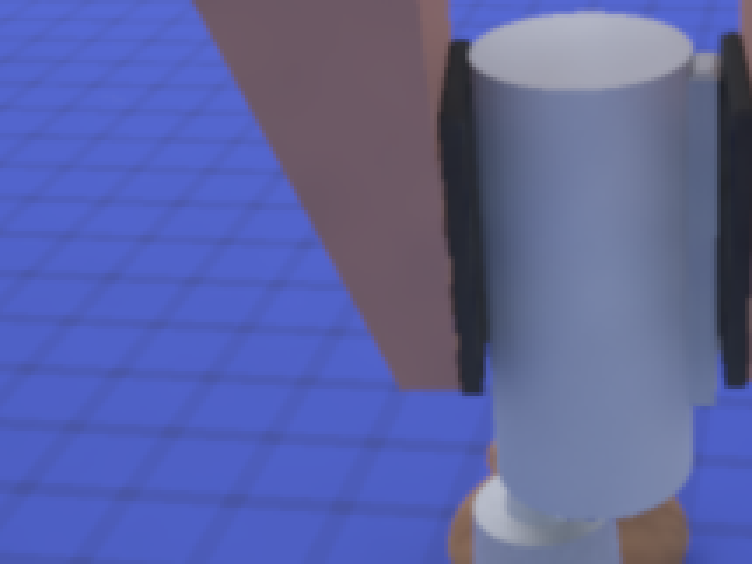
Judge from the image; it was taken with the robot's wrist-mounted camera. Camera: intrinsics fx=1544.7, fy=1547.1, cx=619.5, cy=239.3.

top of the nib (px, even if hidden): x=538, y=437
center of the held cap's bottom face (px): x=594, y=463
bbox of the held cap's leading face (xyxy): [497, 409, 691, 522]
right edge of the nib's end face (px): x=562, y=435
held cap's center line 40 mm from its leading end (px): x=581, y=73
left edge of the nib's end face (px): x=515, y=439
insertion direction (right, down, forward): [0.03, 0.89, 0.45]
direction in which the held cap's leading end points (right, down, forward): [0.02, 0.89, 0.45]
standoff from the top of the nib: 0 mm
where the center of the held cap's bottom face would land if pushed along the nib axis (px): x=594, y=465
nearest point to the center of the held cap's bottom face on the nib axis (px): x=538, y=435

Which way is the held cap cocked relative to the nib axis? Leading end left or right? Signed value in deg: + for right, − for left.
-0.8

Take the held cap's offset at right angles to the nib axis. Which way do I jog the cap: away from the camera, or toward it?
away

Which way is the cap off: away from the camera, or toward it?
toward
